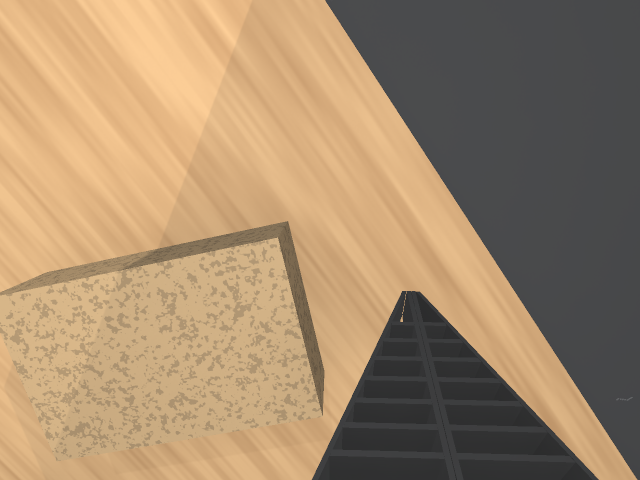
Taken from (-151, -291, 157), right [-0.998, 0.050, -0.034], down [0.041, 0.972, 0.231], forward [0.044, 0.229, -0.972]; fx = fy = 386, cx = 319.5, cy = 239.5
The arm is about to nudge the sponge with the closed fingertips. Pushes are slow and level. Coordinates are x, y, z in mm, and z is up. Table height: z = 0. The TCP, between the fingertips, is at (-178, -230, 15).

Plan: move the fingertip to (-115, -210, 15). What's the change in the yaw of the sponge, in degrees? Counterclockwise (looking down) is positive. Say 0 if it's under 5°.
-19

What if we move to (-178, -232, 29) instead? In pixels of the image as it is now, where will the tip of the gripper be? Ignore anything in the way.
(416, 316)

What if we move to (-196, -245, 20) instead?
(461, 271)

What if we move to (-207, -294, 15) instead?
(492, 132)

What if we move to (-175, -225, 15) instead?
(401, 316)
